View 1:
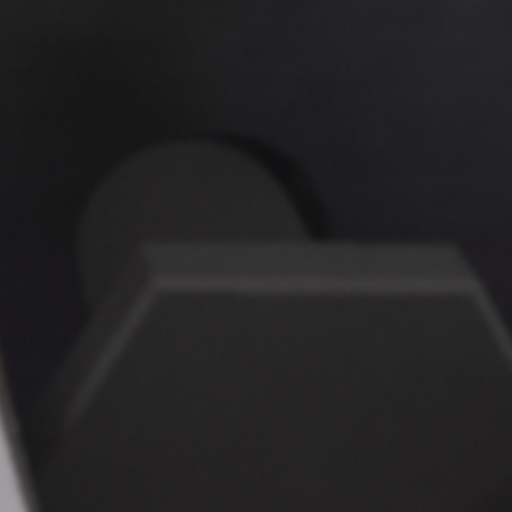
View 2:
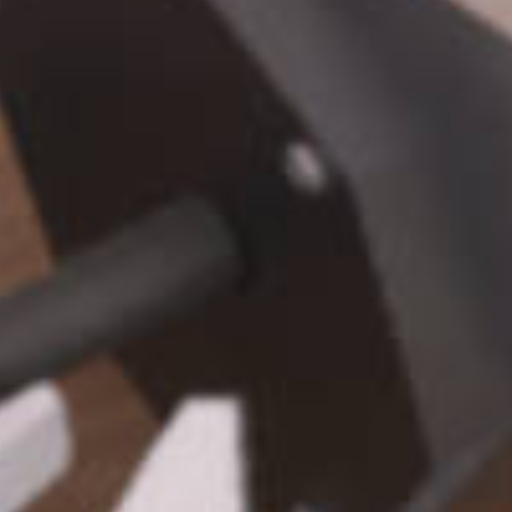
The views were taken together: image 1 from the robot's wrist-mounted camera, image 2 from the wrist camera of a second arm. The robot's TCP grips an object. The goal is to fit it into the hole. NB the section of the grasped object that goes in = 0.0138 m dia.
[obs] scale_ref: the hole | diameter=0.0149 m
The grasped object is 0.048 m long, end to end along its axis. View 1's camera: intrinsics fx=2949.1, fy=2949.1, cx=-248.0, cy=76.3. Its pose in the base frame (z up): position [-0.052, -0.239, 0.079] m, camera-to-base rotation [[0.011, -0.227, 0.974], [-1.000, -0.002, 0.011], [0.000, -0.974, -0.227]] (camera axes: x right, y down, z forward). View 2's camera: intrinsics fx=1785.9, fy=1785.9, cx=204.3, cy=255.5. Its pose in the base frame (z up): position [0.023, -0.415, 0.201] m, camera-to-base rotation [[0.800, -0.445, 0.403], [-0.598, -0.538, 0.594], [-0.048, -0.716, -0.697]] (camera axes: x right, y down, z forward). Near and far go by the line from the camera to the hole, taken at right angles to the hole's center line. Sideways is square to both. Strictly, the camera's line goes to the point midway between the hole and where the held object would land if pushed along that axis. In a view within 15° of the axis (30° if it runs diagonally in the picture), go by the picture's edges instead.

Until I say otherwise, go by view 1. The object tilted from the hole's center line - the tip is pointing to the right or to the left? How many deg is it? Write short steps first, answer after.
Tip at (187, 246)
30 mm back along its center line: (252, 411)
If it were straight, that would be at (262, 407)
The difference has a component of 11.4 px to the left
At about 19.01 px/mm, that's 11.4 / 19.01 = 0.6 mm
Its back end leans asin(0.6 / 30) = 1° that way, so its tip points to the right
Answer: 1° right
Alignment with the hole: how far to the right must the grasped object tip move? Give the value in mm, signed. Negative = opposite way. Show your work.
Tip at (187, 246), hole at (212, 245)
Gap along the axis ≈ 0.3 mm
Pushed straight in, it lands at (187, 245)
Its miss has a component of 23.1 px to the left
Scale that way ≈ 16.0 px/mm
Offset = 23.1 / 16.0 = 1.4 mm
Answer: 1.4
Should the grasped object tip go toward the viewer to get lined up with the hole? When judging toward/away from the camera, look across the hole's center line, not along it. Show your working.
View 1: tip at (187, 246), hole at (212, 245)
View 2: tip at (213, 238), hole at (221, 243)
Let g be the gap along the axis, d the offset away from view 1's camera, and s the offset to the right in view 1
s ≈ -1.4 mm
In view 1 it looks -0.6 mm out along the axis: 0.31 g + 0.95 d + 0.01 s = -0.6
In view 2 it looks 0.7 mm out along the axis: 0.91 g + 0.16 d - 0.38 s = 0.7
Solving: g = 0.3 mm, d = -0.7 mm
Answer: no
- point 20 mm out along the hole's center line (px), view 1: (262, 346)
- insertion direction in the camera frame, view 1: [0.01, -0.23, 0.97]
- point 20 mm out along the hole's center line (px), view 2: (104, 308)
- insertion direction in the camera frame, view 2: [0.80, -0.45, 0.40]
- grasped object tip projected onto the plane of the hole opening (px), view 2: (214, 237)
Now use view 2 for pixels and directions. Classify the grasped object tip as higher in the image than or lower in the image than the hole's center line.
higher
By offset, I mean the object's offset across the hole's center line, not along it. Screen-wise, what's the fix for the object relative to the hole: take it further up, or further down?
Take it further down on the screen.
